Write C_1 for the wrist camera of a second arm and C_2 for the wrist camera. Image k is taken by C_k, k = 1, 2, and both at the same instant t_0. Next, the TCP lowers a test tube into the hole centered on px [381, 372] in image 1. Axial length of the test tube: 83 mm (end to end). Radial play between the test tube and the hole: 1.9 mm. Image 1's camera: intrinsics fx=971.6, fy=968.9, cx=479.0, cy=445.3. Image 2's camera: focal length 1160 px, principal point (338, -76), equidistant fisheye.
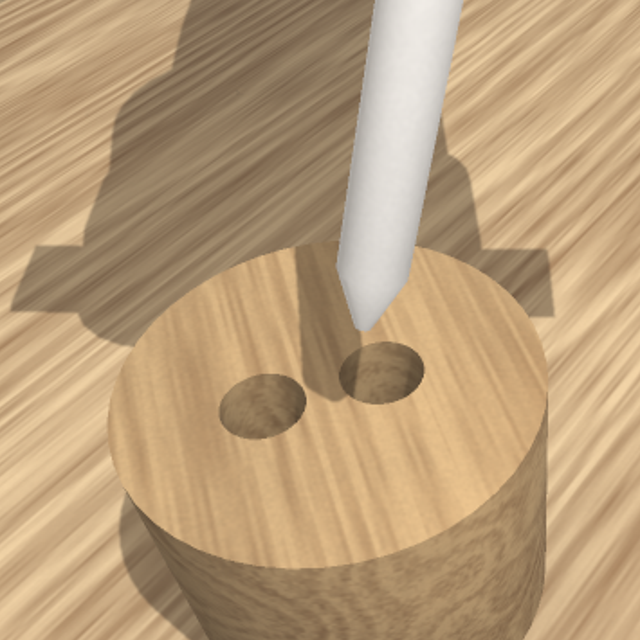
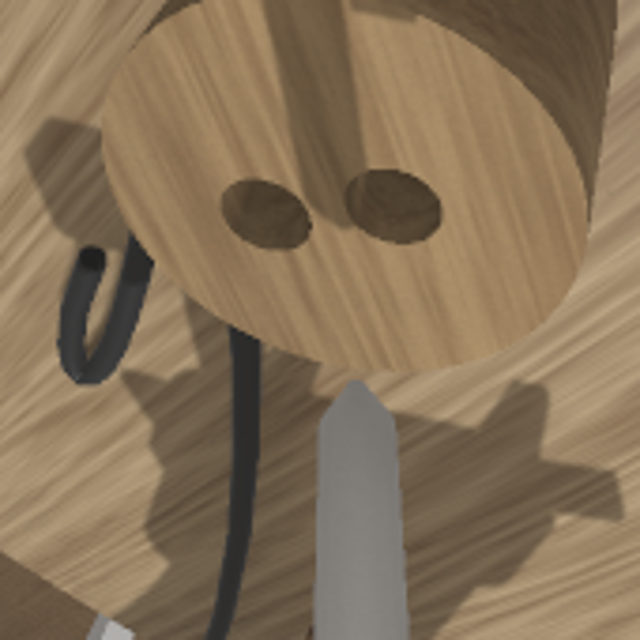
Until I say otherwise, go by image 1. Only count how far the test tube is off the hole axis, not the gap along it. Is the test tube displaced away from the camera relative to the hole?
No
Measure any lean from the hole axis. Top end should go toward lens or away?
toward
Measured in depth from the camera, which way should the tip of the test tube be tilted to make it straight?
Away from the camera
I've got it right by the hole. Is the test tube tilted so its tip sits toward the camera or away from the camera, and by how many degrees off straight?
Tip toward the camera, 10°
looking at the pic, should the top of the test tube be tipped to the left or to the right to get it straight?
left
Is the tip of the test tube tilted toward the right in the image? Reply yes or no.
no
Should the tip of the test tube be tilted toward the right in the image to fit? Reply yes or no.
yes
